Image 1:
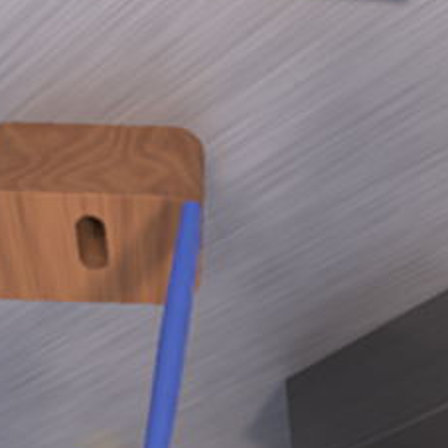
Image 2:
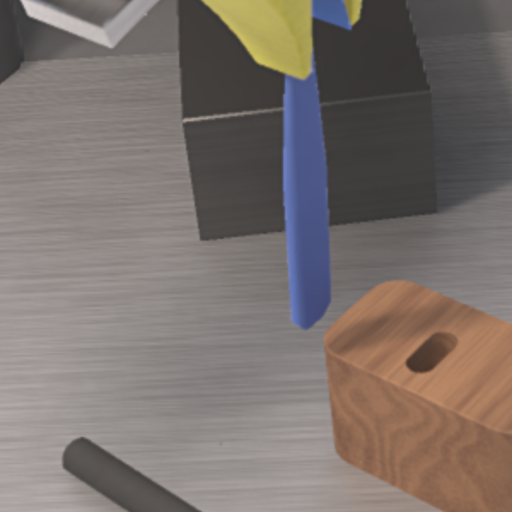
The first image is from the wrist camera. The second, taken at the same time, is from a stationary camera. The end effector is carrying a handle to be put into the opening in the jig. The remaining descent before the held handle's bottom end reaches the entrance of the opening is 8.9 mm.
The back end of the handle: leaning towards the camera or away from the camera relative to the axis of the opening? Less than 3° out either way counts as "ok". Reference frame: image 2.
ok

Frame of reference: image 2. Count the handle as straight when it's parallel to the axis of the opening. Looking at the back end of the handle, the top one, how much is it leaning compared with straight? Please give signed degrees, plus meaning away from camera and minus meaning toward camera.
-2°

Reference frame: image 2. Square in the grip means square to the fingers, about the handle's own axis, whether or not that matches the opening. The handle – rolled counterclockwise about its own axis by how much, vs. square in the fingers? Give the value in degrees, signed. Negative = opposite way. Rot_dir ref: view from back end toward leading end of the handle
-1

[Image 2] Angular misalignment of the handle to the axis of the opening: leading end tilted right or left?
Left

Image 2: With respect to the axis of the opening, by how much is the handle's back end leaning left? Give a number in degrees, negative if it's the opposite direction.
-3

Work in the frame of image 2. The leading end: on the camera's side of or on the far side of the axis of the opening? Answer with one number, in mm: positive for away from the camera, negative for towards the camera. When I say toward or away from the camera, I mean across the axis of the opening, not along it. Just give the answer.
+5.6

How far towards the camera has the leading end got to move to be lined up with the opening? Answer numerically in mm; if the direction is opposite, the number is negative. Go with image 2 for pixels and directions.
+5.6

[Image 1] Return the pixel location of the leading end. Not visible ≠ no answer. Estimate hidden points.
(192,217)

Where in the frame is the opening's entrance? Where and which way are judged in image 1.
(92,243)

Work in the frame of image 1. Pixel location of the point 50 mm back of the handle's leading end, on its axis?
(169,368)

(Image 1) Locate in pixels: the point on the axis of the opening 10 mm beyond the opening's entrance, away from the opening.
(86,266)

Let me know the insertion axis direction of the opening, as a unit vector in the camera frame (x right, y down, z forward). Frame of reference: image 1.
[0.03, -0.69, 0.72]

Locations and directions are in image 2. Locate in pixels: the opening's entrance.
(431,352)

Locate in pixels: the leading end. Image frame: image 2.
(312,320)

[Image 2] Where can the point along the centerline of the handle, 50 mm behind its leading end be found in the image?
(304,164)

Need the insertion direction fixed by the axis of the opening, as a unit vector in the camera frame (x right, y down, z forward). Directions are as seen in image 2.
[0.09, 0.81, 0.59]

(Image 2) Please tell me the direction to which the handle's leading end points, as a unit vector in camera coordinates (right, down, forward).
[0.05, 0.79, 0.61]

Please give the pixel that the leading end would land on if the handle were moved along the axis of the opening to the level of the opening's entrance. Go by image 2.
(314,346)

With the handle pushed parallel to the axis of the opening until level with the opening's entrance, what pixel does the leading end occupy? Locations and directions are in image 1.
(194,197)

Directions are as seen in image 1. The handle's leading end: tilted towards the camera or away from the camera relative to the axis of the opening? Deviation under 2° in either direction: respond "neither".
neither
